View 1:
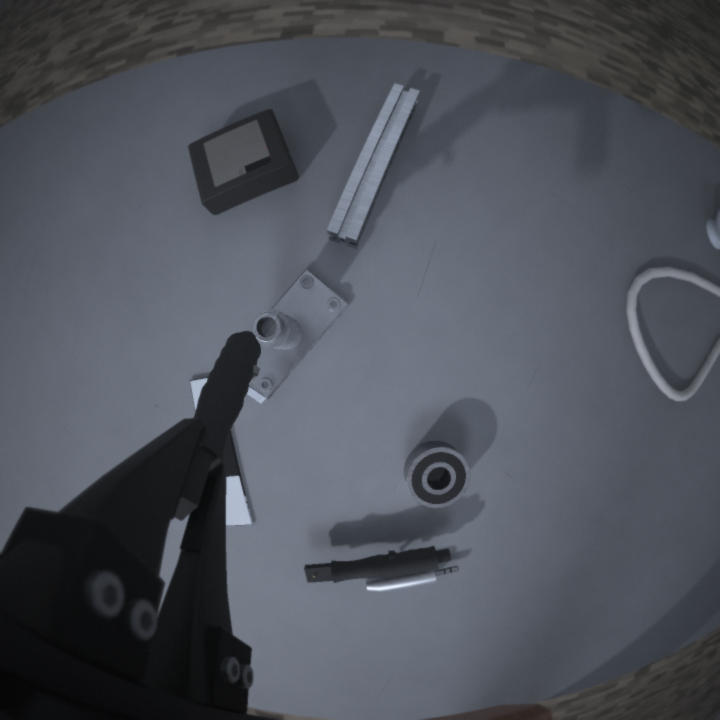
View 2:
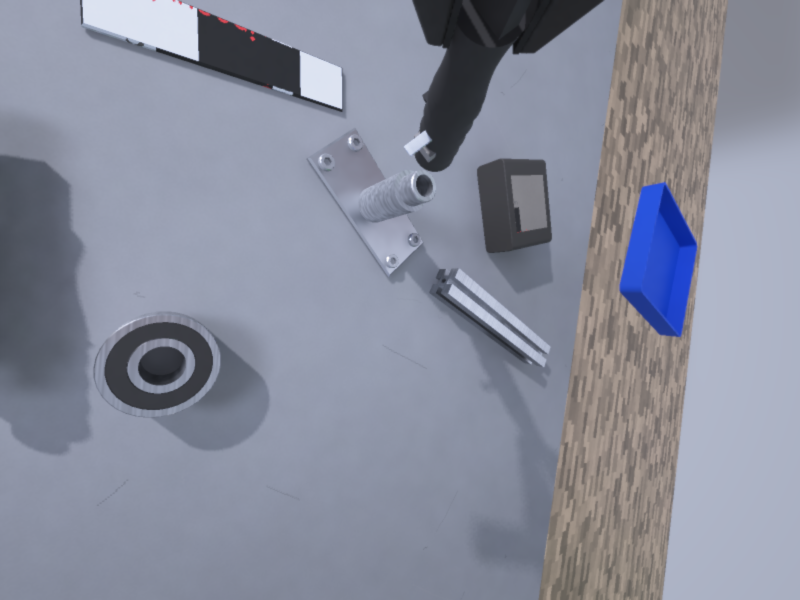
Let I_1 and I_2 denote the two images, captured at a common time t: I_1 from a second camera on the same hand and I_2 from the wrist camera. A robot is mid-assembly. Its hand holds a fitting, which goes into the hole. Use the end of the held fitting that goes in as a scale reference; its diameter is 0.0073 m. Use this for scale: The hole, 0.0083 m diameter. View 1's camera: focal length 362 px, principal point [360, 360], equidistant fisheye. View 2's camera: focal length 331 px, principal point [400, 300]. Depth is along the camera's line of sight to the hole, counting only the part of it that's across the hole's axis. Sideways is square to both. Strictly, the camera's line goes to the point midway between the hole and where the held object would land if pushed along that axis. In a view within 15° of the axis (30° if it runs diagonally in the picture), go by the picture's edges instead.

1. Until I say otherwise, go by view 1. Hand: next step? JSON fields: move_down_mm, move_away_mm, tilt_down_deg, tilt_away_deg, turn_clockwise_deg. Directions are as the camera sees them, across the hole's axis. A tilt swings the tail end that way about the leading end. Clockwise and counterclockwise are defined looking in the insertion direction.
{"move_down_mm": -6.2, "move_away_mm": -3.7, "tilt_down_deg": -29, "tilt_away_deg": 12, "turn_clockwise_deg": 0}
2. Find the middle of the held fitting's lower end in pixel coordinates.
[247, 338]
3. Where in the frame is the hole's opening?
[266, 326]
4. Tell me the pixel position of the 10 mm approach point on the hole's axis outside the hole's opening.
[259, 324]
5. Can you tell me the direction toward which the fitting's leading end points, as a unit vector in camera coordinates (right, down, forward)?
[-0.05, -0.52, 0.85]
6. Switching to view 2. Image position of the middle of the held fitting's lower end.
[430, 160]
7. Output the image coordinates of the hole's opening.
[424, 185]
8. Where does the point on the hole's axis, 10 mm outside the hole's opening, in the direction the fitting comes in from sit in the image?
[442, 178]
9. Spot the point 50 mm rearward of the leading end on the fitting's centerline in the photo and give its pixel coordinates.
[471, 57]
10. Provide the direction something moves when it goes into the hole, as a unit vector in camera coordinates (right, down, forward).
[-0.58, -0.04, 0.81]
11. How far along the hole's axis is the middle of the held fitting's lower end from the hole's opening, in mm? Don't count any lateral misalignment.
8.4 mm
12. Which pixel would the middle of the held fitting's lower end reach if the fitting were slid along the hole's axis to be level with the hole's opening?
[415, 167]
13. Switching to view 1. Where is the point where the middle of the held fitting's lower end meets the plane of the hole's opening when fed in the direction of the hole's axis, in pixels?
[254, 340]
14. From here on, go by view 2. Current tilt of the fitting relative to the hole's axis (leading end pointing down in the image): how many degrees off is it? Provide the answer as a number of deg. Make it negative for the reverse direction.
+15
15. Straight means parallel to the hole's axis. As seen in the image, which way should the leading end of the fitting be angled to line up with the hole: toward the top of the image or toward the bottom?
top
